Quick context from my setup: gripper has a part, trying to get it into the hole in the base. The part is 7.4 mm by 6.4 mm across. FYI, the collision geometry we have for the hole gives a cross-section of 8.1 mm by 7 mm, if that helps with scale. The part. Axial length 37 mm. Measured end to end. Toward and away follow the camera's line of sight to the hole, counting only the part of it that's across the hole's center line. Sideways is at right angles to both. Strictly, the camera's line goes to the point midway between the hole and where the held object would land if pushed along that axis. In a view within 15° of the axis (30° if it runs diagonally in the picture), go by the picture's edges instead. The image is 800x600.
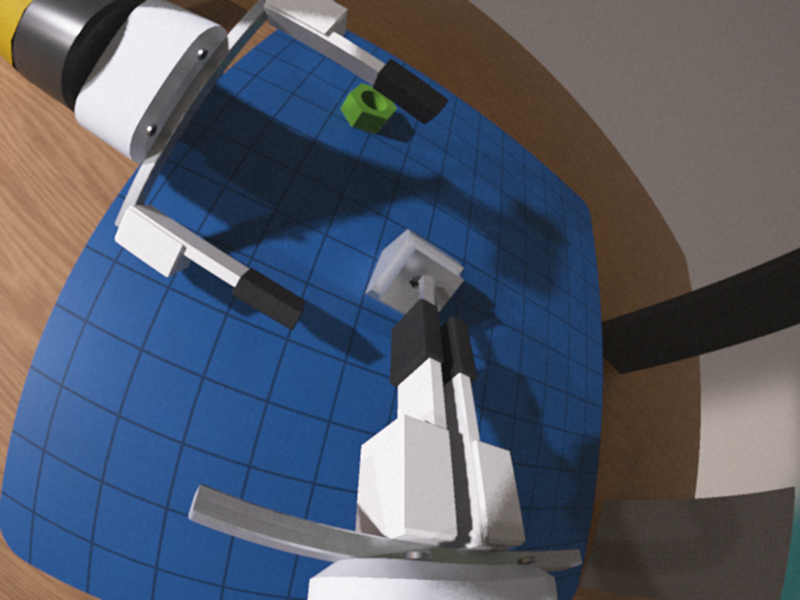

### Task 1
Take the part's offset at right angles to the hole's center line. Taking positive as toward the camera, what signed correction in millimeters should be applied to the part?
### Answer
-2 mm
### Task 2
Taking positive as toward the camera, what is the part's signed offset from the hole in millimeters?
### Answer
+2 mm
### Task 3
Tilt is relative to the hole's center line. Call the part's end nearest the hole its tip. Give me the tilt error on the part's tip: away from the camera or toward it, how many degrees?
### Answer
Toward the camera, 7°
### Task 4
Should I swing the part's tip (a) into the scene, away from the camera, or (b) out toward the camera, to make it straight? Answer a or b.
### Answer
a
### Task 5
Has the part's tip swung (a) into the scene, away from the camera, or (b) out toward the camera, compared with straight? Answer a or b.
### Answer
b
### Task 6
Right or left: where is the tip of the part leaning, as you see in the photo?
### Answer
right
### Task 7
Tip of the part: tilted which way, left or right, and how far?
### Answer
10° to the right
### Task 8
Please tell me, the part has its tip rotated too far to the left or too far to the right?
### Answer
Too far to the right.
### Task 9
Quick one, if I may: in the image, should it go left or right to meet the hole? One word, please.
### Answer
left
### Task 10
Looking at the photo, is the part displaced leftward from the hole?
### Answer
No
